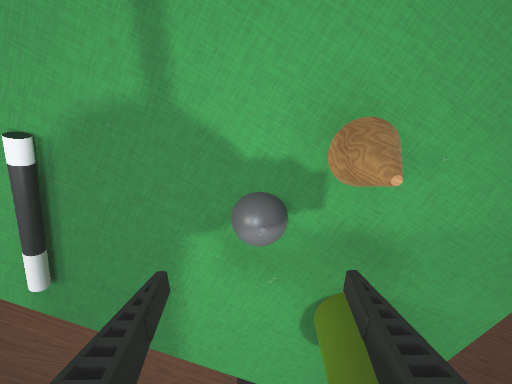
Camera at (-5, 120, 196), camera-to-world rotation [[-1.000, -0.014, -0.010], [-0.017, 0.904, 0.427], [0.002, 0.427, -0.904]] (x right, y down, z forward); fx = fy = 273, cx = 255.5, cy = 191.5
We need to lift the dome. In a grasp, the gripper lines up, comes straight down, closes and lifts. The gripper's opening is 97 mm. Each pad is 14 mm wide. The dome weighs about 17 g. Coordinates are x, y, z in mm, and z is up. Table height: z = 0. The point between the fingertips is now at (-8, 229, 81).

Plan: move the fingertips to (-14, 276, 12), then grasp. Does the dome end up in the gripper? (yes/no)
no

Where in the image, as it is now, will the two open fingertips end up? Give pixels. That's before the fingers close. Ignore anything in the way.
(206, 264) and (319, 264)

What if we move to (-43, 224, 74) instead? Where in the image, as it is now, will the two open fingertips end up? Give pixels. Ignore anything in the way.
(232, 266) and (403, 265)

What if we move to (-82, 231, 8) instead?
(288, 218) and (409, 217)

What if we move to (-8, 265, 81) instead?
(176, 327) and (335, 326)

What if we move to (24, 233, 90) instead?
(104, 299) and (288, 297)
